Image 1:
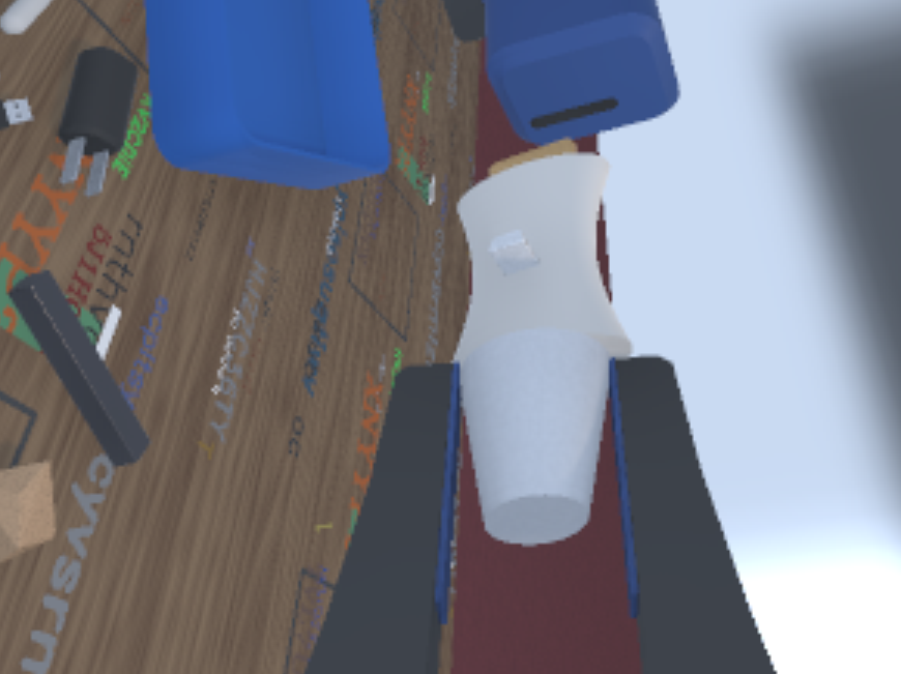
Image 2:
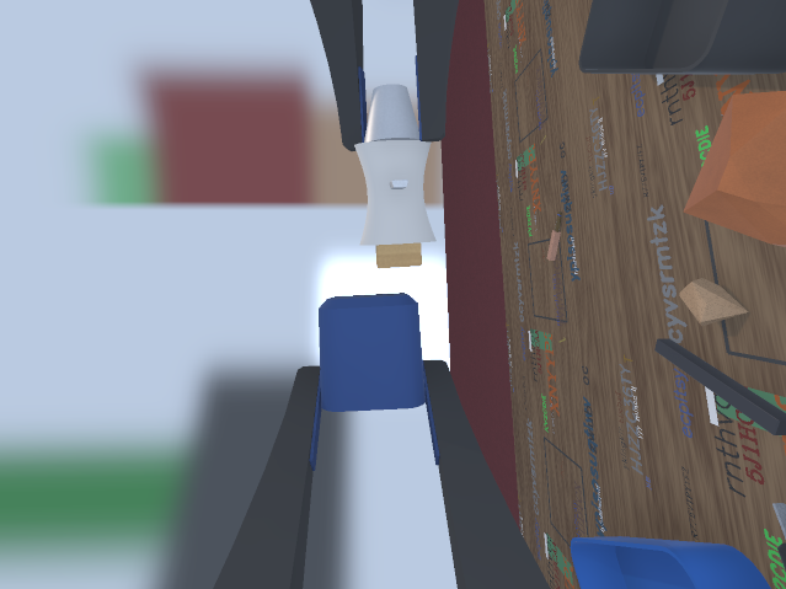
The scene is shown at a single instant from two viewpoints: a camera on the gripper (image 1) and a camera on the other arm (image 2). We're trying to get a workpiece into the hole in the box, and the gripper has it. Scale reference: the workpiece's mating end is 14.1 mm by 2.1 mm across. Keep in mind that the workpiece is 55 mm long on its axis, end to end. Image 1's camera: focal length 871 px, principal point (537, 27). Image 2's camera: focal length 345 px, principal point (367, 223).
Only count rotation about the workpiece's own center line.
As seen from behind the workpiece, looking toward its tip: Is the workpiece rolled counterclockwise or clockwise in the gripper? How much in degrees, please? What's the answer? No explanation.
Counterclockwise, 21 deg
